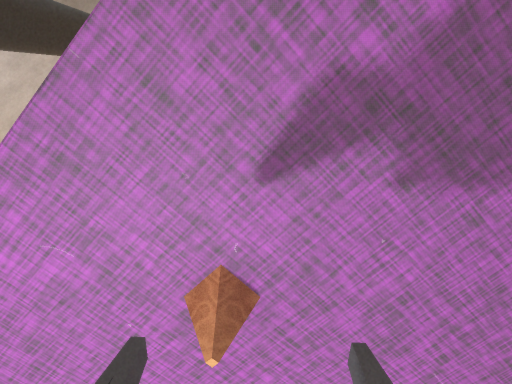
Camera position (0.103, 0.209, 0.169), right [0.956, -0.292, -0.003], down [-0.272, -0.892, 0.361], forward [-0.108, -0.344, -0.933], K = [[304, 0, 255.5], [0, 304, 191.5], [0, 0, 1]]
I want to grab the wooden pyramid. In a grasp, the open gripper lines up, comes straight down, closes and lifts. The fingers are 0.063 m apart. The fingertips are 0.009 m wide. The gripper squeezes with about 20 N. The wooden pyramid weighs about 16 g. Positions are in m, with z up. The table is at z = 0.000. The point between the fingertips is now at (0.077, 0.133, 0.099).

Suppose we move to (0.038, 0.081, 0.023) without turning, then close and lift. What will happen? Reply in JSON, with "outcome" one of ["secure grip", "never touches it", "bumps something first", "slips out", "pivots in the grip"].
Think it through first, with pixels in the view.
Open fingertips: (165, 319) and (267, 322)
Their height above the table: 0.023 m
Way in: clear.
The fingers overlap it by 0.028 m from their tips.
Width at the pads: 0.031 m
Once gripped, the pads press on it about 25° from head-on.
Weight: about 16 g
Center of mass: (219, 312), 0.001 m horizontally from the middle of where it's gripped
The pads can hold that.
Answer: {"outcome": "secure grip"}

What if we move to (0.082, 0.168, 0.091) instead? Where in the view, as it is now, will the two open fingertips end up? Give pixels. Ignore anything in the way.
(123, 238) and (339, 245)

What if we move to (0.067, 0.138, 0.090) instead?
(120, 324) and (309, 329)

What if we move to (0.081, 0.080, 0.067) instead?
(225, 371) and (360, 375)

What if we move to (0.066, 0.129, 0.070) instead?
(150, 302) and (304, 306)

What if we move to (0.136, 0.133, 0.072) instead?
(316, 252) and (485, 257)

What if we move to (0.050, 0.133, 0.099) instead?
(69, 365) and (266, 371)
